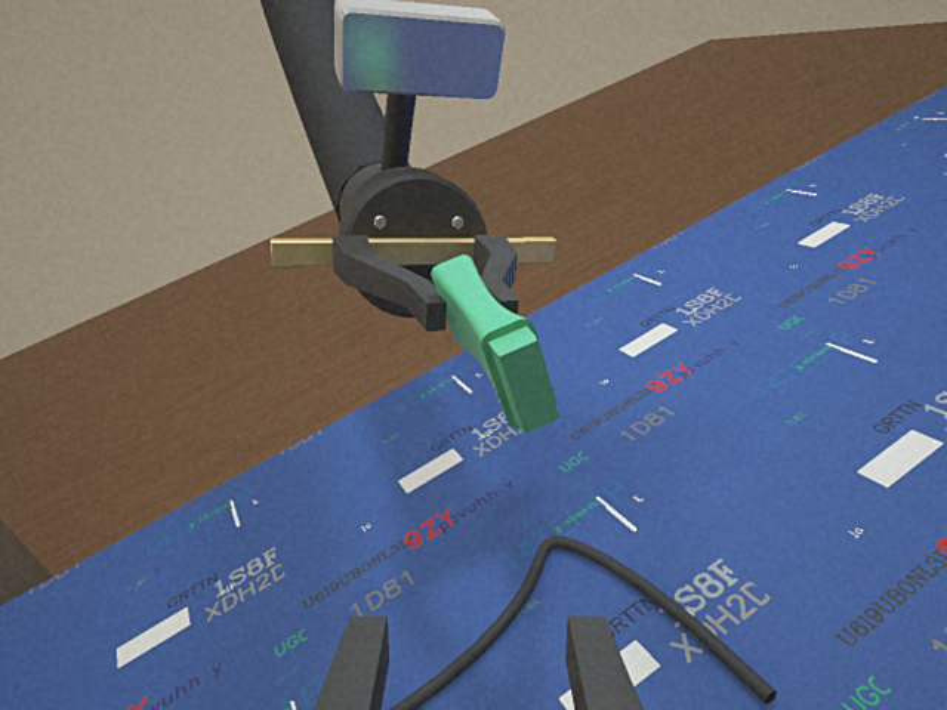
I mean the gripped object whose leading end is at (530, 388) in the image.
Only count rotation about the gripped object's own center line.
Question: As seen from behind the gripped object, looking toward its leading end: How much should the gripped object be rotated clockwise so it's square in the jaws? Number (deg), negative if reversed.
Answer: -22

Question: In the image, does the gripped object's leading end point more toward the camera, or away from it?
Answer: toward

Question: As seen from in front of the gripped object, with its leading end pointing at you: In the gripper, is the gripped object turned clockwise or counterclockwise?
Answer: counterclockwise

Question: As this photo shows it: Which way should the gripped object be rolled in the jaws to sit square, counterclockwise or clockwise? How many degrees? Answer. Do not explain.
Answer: 22 deg clockwise
